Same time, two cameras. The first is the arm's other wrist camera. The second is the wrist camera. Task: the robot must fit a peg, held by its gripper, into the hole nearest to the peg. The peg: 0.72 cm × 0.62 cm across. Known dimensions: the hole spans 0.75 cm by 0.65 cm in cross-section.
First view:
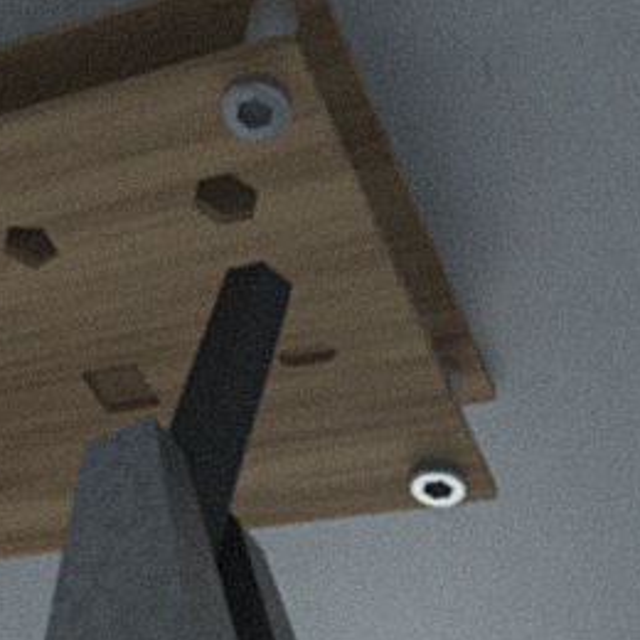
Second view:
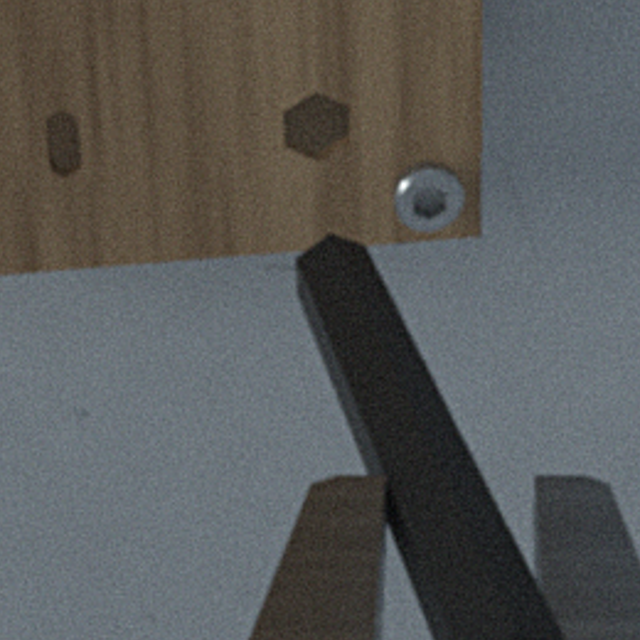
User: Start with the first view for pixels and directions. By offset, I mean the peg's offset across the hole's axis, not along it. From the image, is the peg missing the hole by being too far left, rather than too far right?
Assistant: No
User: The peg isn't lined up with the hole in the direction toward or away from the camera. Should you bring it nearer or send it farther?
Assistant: Farther
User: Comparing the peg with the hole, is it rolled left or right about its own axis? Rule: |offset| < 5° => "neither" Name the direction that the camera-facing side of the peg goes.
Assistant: neither
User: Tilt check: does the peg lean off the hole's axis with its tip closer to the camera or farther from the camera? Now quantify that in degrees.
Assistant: 9° farther
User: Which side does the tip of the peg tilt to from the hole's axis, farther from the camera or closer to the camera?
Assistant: Farther
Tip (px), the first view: (257, 290)
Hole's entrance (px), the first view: (225, 199)
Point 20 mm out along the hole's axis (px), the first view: (195, 336)
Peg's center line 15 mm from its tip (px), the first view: (225, 387)
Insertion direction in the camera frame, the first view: [0.21, -0.65, 0.73]
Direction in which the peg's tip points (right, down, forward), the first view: [0.28, -0.51, 0.82]
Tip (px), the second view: (330, 268)
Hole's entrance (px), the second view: (317, 127)
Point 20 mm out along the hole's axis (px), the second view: (329, 236)
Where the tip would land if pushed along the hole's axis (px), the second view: (321, 180)
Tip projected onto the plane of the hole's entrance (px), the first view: (275, 186)
